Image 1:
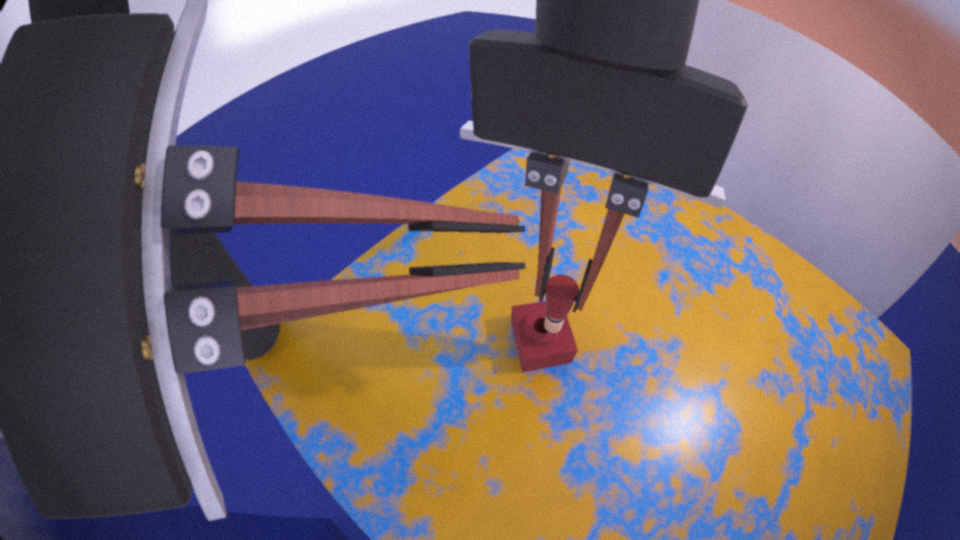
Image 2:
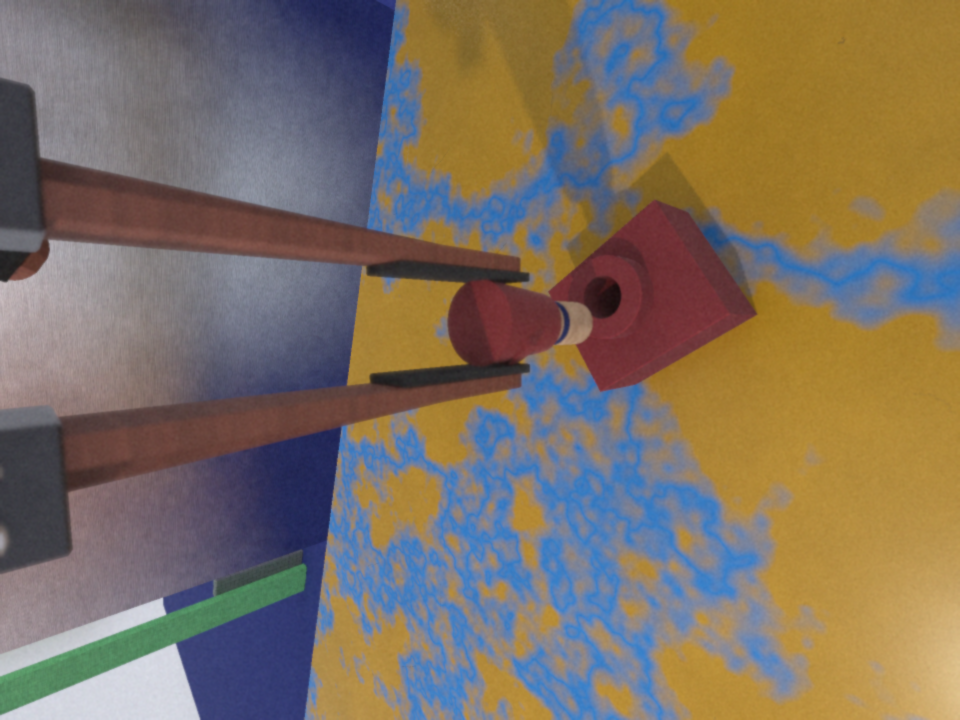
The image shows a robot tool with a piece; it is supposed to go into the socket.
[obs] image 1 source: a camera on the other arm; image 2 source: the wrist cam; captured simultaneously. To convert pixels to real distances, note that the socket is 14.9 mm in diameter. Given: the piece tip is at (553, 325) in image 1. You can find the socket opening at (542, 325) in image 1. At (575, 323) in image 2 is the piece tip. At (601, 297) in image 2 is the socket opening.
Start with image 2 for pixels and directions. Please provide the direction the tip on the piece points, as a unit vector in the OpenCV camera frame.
[0.68, -0.05, 0.74]

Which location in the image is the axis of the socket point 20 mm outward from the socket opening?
(567, 295)

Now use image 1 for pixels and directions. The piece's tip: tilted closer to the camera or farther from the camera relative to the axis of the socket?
closer

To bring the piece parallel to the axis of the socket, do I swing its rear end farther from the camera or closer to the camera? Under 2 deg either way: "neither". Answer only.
closer

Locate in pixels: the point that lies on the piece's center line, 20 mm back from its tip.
(556, 311)

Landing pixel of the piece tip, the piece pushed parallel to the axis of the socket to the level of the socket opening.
(551, 332)

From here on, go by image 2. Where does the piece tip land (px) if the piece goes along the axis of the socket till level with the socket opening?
(593, 323)

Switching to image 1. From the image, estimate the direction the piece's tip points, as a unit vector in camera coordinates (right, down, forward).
[0.01, 0.65, 0.76]

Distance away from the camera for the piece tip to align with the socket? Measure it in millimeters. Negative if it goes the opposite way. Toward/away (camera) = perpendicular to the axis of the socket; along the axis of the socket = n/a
4.4

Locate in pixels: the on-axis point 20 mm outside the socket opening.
(545, 312)

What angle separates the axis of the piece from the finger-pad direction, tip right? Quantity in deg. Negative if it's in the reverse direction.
0.6

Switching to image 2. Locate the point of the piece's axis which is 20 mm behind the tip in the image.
(540, 323)

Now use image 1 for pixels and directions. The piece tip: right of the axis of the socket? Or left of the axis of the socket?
right

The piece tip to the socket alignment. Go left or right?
left

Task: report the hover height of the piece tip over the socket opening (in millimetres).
11.0

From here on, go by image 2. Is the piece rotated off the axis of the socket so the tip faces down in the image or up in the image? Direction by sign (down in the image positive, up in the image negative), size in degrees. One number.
0.8
